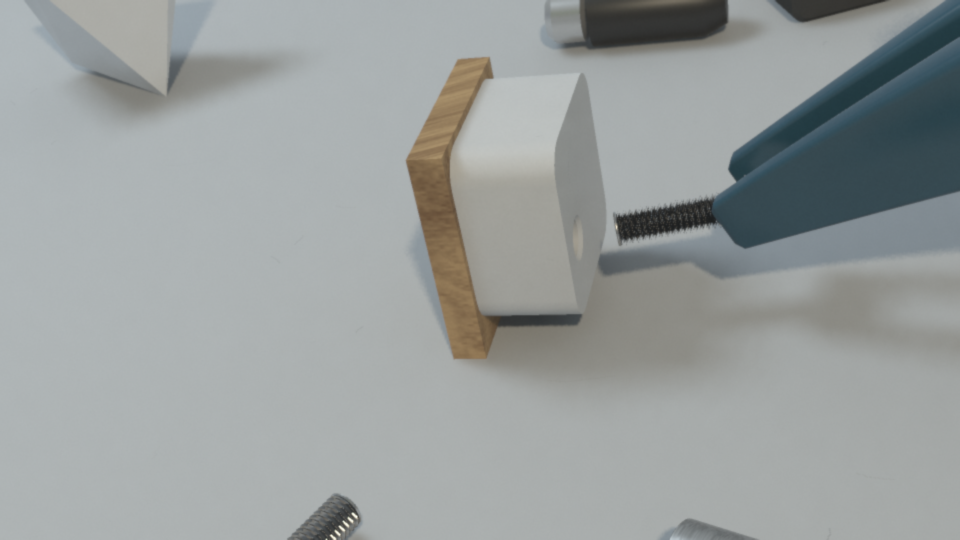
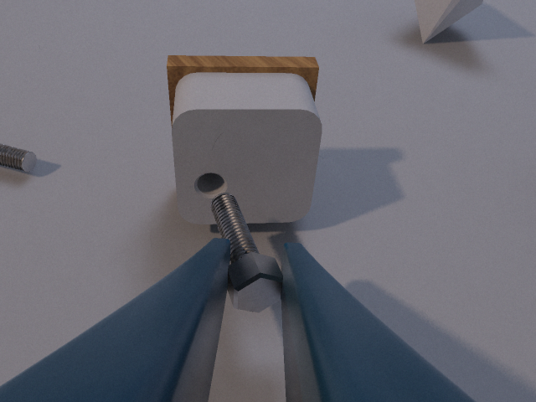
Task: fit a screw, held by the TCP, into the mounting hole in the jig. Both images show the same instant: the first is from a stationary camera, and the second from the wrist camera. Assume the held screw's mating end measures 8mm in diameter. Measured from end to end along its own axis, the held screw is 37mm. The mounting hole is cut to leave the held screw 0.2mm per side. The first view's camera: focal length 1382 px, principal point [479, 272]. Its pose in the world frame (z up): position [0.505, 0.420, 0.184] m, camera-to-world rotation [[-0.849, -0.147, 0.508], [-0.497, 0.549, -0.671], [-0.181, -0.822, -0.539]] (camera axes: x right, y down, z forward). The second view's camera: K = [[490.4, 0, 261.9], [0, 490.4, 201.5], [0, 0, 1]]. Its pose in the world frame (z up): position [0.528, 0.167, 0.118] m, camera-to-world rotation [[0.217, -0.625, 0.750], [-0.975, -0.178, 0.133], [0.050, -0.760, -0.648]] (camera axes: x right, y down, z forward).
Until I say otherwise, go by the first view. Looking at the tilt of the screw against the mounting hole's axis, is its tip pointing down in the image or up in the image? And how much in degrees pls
Down, 9°
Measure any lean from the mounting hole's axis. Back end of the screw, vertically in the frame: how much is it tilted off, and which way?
9°, up
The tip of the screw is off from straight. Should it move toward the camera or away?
away
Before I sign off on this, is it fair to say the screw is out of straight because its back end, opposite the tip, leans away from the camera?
Yes
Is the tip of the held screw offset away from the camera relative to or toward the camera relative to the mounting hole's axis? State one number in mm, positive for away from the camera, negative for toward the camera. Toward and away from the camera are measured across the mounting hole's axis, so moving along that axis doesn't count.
+3
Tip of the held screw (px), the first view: [615, 229]
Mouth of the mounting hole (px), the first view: [578, 238]
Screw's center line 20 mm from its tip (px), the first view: [707, 212]
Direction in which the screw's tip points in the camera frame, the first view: [-0.97, 0.18, 0.13]
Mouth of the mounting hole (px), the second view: [210, 185]
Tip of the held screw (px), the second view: [223, 202]
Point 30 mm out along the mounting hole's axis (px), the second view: [211, 257]
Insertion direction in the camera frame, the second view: [-0.09, -0.65, 0.76]
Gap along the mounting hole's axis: 8 mm
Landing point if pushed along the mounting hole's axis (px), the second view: [222, 186]
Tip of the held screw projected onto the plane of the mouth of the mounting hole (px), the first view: [580, 230]
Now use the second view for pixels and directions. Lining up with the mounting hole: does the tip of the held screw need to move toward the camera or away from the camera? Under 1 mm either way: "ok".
ok
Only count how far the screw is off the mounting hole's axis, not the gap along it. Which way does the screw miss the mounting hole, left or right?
right
